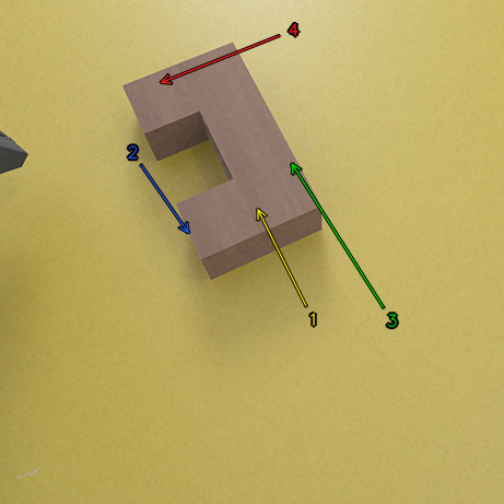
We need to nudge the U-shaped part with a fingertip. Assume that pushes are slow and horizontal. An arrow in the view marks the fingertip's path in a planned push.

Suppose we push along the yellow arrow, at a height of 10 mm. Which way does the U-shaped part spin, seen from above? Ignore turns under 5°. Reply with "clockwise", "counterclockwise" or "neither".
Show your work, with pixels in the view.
The push goes from [306, 305] to [258, 210].
In the view, it goes mostly up.
The center of mass is at [229, 154].
The push's line passes through the center of mass.
Pushing up, through the center of mass, slides it with almost no turn.
Answer: neither
